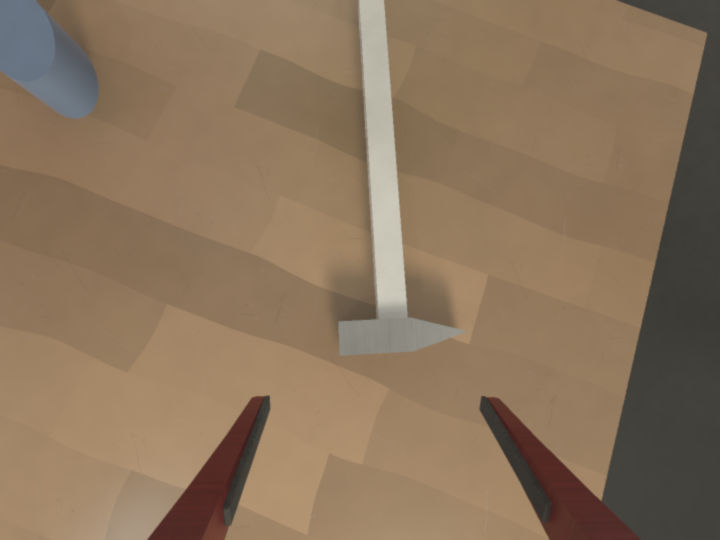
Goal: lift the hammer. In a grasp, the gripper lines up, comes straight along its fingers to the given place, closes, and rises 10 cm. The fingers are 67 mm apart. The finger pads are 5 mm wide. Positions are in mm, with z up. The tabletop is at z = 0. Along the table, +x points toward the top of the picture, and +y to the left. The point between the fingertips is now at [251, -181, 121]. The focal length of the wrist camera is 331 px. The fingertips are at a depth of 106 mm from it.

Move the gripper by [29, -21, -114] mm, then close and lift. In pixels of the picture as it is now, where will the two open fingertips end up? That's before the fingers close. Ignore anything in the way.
[342, 317] and [441, 318]

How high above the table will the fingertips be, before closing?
8 mm

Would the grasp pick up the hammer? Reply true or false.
false

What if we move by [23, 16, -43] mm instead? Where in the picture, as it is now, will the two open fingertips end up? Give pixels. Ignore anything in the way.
[258, 326] and [406, 327]

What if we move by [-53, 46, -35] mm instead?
[163, 524] and [336, 522]

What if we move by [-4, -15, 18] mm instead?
[310, 432] and [560, 431]

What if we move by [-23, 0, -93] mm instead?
[304, 407] and [419, 407]
